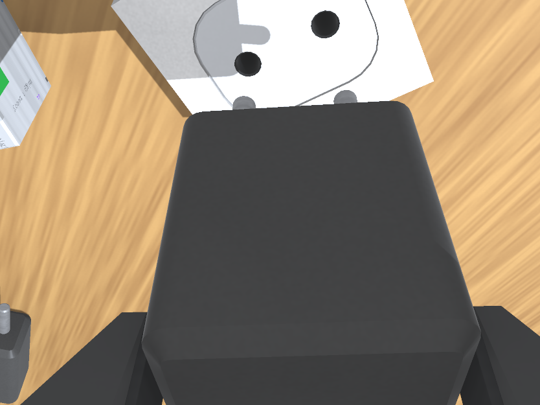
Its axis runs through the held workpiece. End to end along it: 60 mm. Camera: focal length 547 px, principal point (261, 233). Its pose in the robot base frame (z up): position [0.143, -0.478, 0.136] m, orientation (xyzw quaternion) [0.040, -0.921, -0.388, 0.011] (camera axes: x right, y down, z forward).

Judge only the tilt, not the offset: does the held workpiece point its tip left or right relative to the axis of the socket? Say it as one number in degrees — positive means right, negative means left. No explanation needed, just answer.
0
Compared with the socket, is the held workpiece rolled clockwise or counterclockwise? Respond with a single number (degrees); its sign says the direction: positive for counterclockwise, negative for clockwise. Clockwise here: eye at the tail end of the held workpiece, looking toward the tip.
-25
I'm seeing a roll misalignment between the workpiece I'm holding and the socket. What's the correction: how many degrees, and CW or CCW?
25° CCW
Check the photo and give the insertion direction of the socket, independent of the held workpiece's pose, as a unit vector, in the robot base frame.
[0.00, 0.00, -1.00]
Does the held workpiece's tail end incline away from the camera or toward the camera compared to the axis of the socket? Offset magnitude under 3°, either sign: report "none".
none
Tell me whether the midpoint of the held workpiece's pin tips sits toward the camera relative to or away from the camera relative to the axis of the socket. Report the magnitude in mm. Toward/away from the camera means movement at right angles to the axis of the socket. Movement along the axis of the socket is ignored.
Toward, 0.1 mm
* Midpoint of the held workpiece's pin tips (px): (294, 101)
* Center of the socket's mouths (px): (285, 45)
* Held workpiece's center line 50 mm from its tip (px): (306, 320)
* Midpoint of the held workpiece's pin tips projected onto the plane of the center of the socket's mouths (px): (291, 44)
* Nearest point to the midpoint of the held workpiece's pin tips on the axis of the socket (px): (287, 102)
